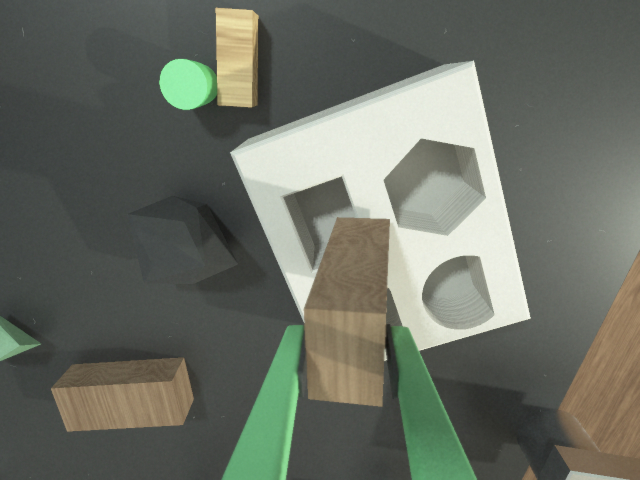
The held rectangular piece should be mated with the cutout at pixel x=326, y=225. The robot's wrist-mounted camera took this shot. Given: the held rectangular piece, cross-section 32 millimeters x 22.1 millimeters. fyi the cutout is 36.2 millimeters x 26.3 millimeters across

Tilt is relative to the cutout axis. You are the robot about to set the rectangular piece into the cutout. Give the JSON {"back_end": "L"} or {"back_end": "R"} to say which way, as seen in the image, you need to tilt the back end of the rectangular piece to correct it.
{"back_end": "R"}
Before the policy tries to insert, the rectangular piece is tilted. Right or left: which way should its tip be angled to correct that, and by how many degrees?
Left, 9 degrees
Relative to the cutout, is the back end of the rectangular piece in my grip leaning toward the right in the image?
No
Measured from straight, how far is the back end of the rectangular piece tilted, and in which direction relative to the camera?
2°, away from the camera
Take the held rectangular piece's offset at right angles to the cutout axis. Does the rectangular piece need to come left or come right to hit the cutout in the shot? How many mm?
Left, 14.2 mm
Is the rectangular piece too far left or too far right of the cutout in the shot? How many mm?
Right, 14.2 mm
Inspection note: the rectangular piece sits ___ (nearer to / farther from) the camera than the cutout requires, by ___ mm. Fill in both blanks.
Farther from, 13.1 mm
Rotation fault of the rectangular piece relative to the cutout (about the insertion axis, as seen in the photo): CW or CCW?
CW
